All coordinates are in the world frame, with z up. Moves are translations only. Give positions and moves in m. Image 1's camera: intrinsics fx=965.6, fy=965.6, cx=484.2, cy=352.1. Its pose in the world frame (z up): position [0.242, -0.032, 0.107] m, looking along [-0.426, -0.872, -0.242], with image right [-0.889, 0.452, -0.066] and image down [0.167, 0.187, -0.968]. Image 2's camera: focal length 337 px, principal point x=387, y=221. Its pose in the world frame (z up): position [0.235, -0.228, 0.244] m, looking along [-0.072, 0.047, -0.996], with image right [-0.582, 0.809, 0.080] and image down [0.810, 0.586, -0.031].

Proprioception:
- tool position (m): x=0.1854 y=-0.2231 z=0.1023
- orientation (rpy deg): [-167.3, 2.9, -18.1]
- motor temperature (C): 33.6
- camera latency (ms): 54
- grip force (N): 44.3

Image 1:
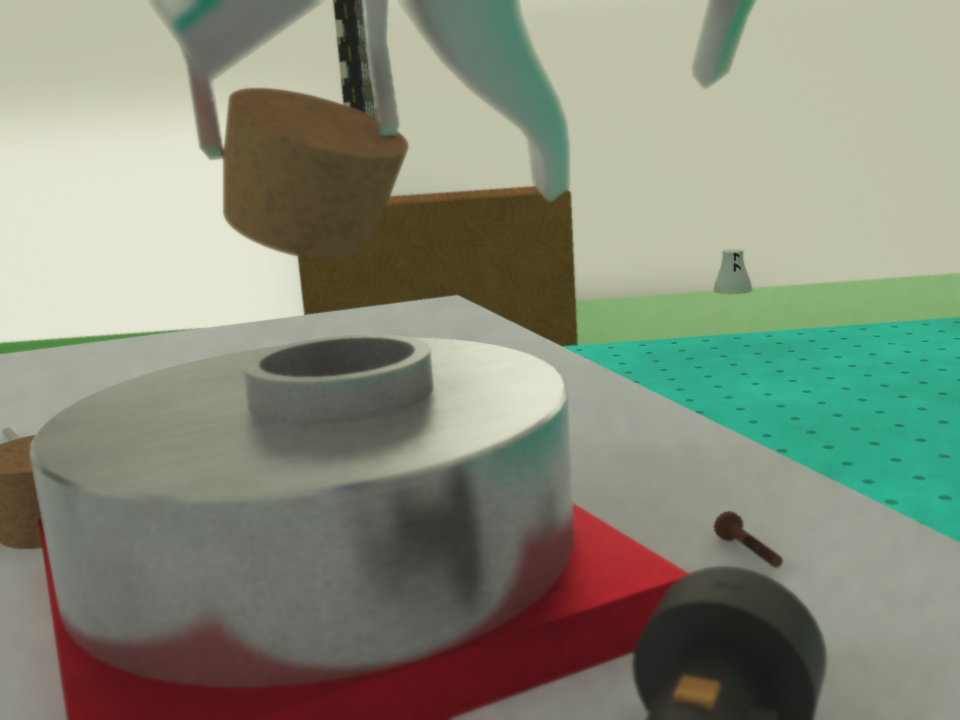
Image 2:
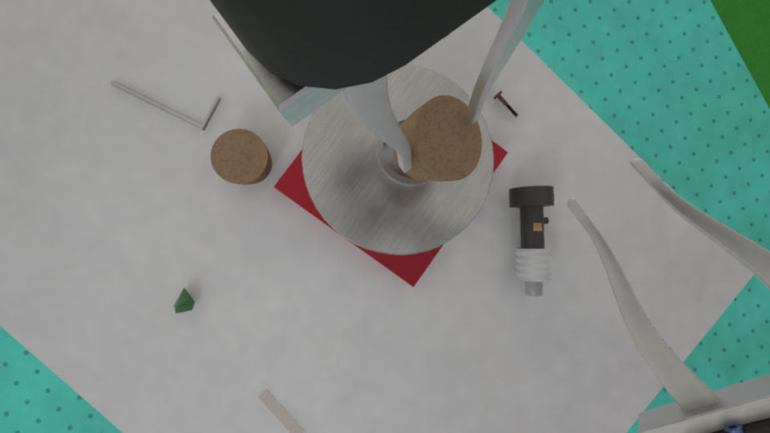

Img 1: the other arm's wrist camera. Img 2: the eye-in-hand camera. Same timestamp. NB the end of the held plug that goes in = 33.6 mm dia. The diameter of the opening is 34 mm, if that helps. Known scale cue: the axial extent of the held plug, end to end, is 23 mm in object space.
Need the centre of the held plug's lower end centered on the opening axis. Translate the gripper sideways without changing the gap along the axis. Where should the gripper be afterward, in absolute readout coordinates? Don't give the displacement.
x=0.1784 y=-0.2264 z=0.1023
